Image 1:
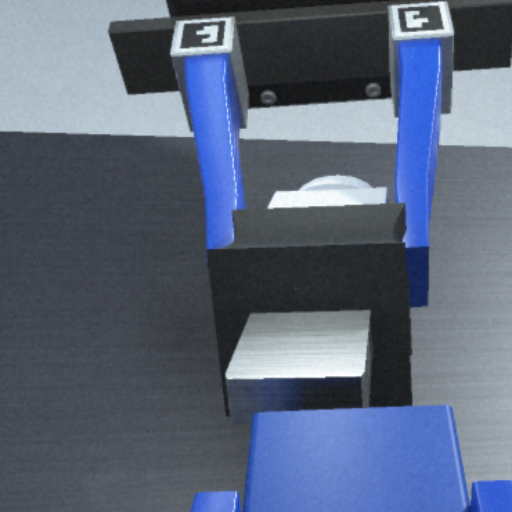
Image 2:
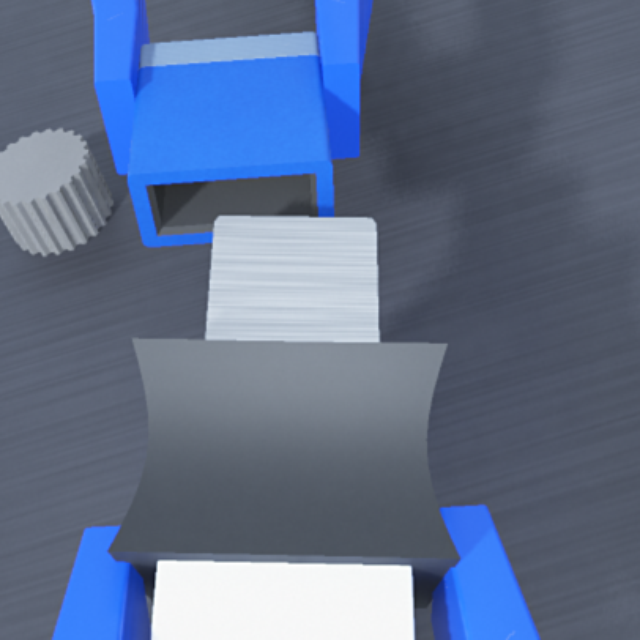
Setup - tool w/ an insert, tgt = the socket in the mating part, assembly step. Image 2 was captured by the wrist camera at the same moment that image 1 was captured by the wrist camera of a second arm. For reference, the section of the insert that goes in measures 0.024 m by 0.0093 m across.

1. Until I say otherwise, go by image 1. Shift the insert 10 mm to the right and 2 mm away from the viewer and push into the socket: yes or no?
No. Swing the insert's rear end 5 deg to the left and 13 deg toward the viewer, pivoting on its tip. Roll it 2 deg anticlockwise, as seen from its rear end. Then make that move, and push it straight in.

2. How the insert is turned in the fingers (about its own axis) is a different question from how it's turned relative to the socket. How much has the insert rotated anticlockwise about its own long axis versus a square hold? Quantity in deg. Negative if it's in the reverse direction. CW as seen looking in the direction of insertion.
1
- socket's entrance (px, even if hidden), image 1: (353, 447)
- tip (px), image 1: (295, 400)
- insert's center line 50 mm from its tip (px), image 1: (323, 284)
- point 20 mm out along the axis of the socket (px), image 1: (350, 365)
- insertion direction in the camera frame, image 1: [0.02, 0.49, -0.87]
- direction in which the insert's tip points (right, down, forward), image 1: [-0.07, 0.29, -0.95]
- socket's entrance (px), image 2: (234, 205)
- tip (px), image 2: (295, 231)
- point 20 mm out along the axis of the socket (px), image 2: (235, 304)
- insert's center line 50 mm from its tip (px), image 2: (286, 579)
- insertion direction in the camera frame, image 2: [-0.05, -0.71, 0.70]
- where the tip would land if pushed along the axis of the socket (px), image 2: (292, 190)
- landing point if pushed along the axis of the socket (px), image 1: (294, 438)

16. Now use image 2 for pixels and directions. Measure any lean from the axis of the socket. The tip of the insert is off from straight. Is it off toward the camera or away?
toward
